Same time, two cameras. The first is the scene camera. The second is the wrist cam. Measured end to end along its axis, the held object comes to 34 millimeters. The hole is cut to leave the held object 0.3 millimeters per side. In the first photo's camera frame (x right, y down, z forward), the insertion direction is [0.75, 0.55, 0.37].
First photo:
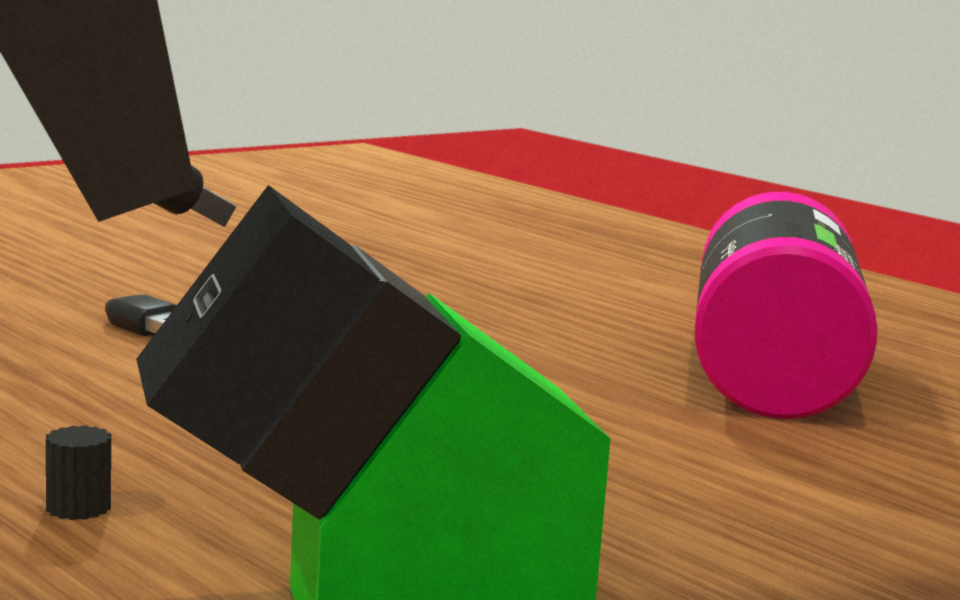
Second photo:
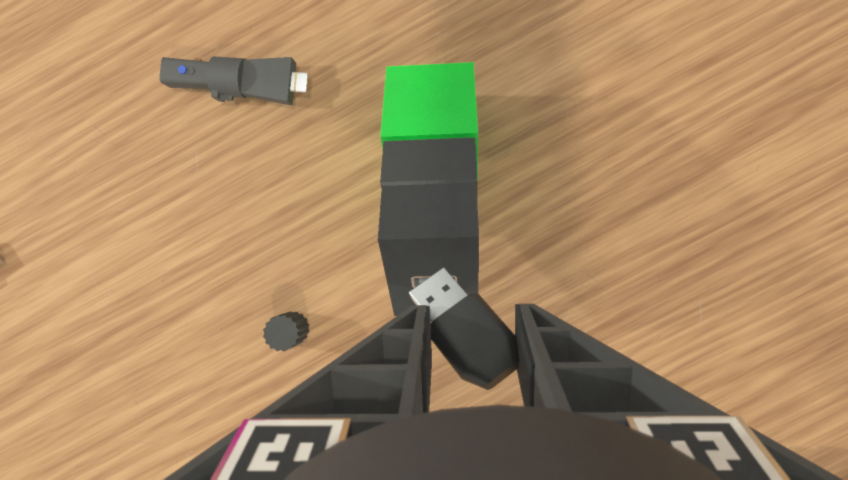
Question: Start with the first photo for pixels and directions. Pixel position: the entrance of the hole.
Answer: (207, 295)

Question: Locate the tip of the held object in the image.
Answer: (210, 204)

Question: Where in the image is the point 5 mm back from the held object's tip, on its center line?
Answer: (193, 195)

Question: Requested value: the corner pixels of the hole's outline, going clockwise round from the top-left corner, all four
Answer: (211, 276), (219, 293), (202, 315), (195, 297)

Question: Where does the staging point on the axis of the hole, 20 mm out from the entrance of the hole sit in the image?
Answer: (117, 233)

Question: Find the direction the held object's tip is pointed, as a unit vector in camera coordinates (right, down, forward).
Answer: [0.47, 0.29, 0.84]

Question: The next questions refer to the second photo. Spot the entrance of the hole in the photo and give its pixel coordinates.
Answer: (434, 281)

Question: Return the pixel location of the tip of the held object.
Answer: (427, 283)

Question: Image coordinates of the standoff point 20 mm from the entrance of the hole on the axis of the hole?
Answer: (434, 340)

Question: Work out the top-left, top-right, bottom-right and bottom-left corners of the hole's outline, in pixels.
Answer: (413, 277), (454, 276), (455, 285), (414, 286)

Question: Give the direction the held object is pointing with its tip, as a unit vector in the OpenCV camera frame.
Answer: [-0.56, -0.65, 0.51]

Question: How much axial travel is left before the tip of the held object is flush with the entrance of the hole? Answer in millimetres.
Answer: 9.4 mm

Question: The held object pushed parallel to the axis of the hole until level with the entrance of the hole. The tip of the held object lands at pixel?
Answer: (427, 255)

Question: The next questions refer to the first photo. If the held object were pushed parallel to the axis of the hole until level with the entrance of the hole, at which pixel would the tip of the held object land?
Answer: (251, 234)

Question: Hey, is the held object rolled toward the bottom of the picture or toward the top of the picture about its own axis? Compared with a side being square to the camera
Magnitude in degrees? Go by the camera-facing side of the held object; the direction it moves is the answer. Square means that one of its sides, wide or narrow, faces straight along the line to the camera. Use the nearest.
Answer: Down, 1 degree

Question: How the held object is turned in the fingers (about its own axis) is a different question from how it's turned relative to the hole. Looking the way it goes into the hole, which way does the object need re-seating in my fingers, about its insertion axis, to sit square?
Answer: Clockwise

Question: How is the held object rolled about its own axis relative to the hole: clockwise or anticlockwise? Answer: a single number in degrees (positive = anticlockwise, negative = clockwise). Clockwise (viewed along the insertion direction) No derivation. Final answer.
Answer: 8

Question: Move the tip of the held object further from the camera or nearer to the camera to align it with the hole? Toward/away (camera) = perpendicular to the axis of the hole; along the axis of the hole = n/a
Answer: Further

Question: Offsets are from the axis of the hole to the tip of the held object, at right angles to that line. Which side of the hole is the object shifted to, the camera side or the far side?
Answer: The camera side, 0.6 mm.

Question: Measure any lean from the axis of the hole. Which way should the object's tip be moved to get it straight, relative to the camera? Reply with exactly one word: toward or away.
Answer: toward

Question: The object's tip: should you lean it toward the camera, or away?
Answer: toward

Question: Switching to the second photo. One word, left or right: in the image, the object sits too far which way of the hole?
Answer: left

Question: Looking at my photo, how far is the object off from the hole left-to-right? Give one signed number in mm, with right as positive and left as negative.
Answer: -2.0 mm
